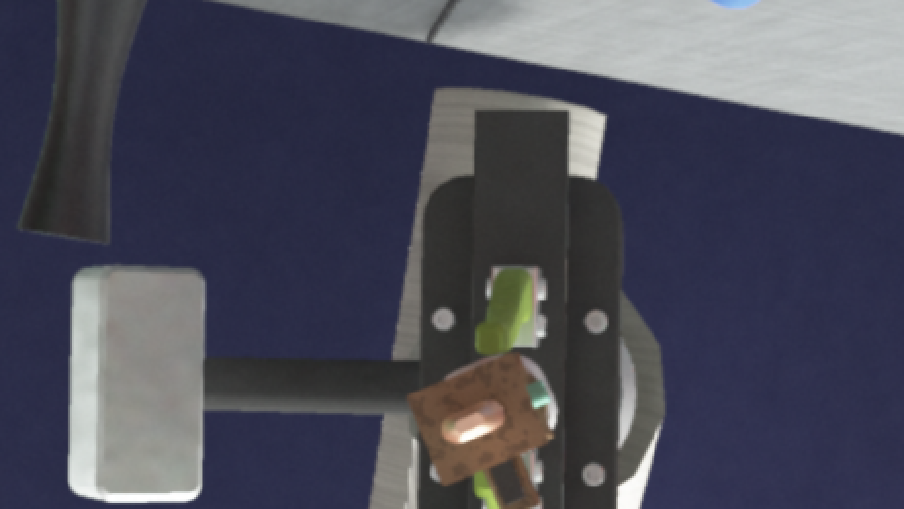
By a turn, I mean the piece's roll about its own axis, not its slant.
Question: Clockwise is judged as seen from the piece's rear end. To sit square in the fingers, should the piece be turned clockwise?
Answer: no

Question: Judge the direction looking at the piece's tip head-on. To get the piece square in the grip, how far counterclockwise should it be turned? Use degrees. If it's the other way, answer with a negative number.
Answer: -24

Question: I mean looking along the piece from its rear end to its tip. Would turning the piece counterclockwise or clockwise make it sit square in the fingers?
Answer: counterclockwise
